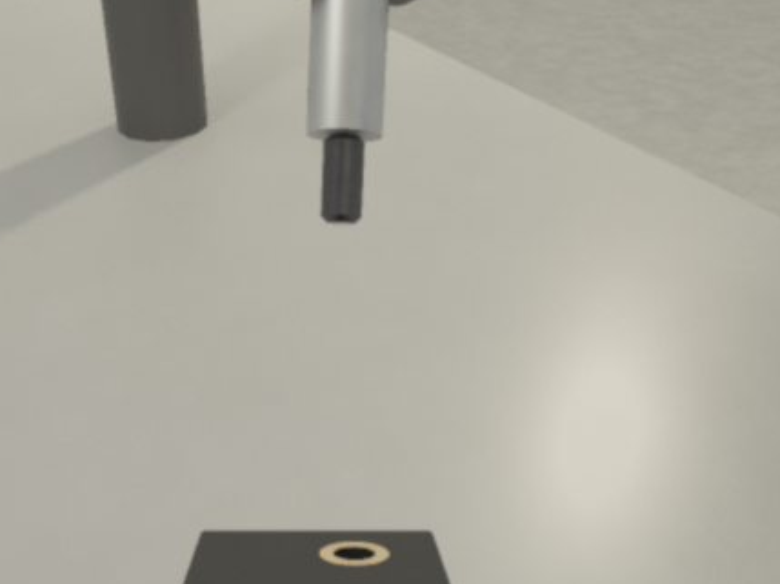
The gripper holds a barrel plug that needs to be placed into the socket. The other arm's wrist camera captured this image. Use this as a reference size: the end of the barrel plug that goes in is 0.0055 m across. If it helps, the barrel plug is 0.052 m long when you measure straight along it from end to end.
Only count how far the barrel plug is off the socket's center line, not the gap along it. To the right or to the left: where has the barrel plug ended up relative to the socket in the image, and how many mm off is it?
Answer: To the left, 2 mm
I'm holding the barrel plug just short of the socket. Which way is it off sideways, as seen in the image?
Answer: Left.
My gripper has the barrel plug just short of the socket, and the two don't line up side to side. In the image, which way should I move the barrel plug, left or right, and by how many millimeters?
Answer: Right, 2 mm
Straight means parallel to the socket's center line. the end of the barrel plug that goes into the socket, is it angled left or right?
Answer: left
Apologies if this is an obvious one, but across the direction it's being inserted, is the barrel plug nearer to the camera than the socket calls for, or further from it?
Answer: further
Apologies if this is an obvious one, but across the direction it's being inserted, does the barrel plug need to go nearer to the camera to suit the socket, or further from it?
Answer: nearer
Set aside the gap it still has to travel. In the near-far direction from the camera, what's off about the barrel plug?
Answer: It's too far from the camera.
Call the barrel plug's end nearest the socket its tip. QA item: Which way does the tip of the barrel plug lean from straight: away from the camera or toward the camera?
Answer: The tip leans 7° toward the camera.
